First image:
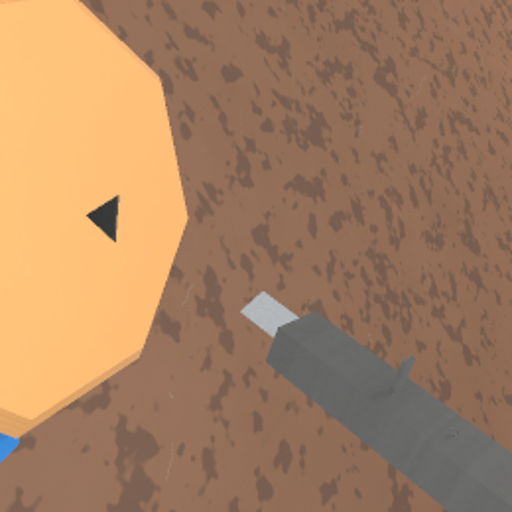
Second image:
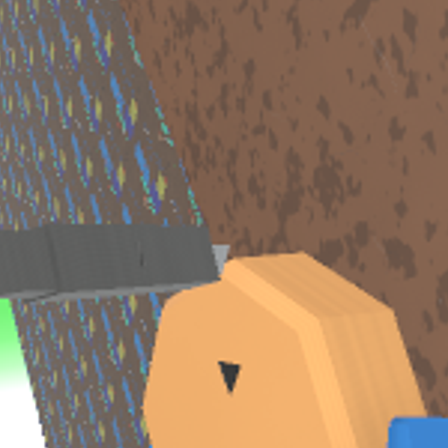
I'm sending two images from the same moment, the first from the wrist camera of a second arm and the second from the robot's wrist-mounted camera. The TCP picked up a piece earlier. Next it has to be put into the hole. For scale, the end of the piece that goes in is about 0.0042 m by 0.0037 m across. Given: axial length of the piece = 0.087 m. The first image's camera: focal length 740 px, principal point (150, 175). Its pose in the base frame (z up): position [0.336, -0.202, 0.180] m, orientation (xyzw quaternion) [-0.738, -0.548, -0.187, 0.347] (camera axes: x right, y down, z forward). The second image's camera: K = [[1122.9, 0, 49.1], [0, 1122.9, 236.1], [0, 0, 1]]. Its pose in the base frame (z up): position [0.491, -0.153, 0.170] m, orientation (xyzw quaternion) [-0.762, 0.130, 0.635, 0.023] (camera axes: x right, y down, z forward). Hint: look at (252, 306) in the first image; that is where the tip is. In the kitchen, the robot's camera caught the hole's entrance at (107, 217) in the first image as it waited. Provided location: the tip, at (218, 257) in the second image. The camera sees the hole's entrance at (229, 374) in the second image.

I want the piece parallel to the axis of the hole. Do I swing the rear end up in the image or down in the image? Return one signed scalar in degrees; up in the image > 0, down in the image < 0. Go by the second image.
+1
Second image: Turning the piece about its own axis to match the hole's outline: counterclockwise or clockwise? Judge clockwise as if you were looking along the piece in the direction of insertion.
clockwise
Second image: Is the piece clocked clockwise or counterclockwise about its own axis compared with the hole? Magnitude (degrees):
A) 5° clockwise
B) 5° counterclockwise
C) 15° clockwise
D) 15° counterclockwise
D
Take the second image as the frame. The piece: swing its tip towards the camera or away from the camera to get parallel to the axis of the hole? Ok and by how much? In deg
towards, 28°
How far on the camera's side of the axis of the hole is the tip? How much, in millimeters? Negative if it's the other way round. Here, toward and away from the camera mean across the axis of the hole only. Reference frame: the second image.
+12.4
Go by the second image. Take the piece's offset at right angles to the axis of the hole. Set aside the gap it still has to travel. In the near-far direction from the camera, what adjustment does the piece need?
Move it farther from the camera.
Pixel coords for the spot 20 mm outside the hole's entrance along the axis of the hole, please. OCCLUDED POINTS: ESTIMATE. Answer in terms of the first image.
(243, 222)
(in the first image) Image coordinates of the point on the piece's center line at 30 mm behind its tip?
(465, 469)
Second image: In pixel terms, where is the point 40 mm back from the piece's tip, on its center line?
(55, 263)
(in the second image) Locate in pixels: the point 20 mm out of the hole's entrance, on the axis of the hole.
(115, 390)
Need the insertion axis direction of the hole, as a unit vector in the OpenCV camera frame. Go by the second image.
[0.88, -0.06, 0.47]
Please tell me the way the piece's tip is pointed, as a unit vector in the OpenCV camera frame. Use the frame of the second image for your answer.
[0.57, 0.00, 0.83]
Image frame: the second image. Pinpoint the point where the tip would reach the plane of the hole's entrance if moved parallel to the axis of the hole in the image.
(267, 253)
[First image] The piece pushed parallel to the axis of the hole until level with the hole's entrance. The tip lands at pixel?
(200, 299)
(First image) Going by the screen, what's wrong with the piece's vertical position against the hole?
It's low
